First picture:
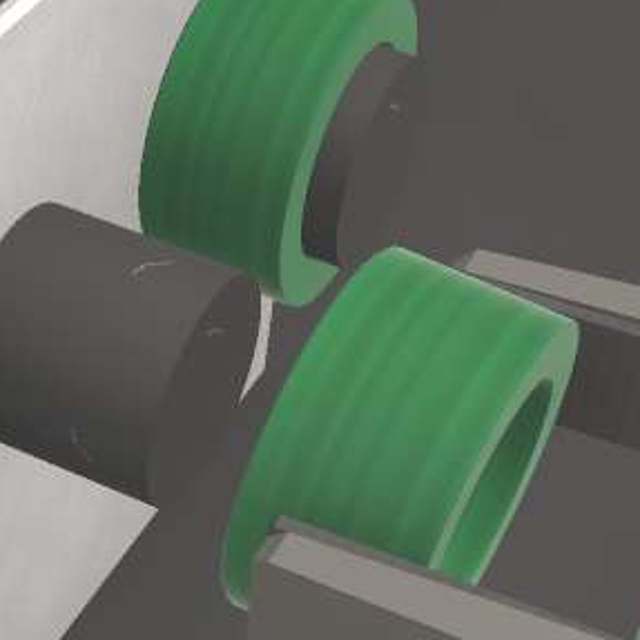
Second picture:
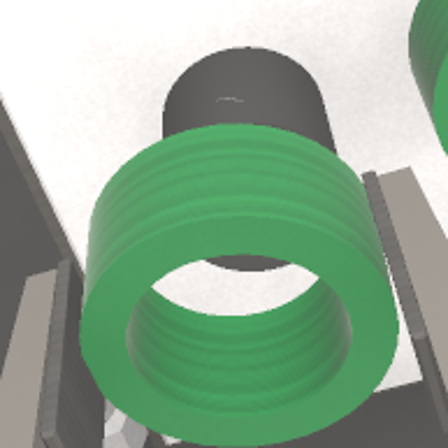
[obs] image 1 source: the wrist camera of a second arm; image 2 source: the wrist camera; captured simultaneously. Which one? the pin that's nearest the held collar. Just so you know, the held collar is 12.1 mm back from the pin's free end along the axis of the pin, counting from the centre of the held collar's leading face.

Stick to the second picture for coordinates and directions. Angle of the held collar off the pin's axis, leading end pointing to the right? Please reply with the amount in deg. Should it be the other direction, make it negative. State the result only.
2
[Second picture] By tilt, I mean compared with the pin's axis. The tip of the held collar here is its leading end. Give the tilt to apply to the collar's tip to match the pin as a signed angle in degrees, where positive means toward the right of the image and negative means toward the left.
-2°
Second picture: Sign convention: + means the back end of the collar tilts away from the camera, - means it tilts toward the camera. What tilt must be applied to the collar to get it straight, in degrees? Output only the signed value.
-3
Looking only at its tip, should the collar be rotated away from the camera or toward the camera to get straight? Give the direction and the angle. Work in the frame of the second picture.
Away from the camera, 3°
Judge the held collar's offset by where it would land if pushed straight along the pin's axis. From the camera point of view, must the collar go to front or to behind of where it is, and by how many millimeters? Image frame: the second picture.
To behind, 3.2 mm
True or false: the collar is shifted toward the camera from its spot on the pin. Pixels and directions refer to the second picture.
True
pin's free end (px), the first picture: (205, 392)
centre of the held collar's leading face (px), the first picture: (316, 427)
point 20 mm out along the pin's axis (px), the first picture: (406, 470)
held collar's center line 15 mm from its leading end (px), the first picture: (472, 499)
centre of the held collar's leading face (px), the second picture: (232, 241)
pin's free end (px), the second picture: (255, 200)
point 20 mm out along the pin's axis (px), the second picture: (270, 301)
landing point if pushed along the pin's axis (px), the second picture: (225, 184)
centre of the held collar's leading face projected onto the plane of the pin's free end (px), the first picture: (194, 379)
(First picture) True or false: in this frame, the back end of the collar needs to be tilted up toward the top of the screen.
True
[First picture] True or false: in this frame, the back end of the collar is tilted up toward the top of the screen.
False
